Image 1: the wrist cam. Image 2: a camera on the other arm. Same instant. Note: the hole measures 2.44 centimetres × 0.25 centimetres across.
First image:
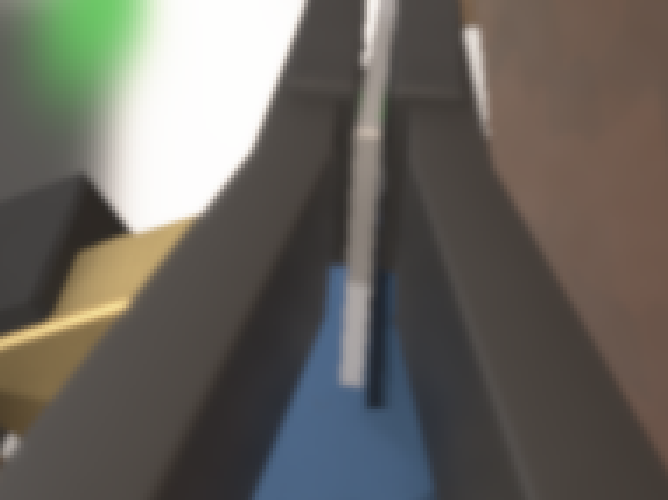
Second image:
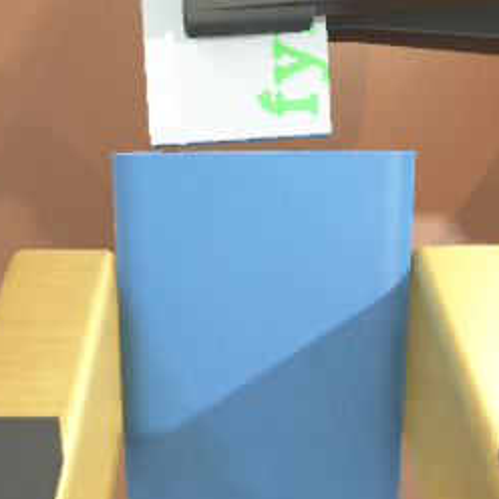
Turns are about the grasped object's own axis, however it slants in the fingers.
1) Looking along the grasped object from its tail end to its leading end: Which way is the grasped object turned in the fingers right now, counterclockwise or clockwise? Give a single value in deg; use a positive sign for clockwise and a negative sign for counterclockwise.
2

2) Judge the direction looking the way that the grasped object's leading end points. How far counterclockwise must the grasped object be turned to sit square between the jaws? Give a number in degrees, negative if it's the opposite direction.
2
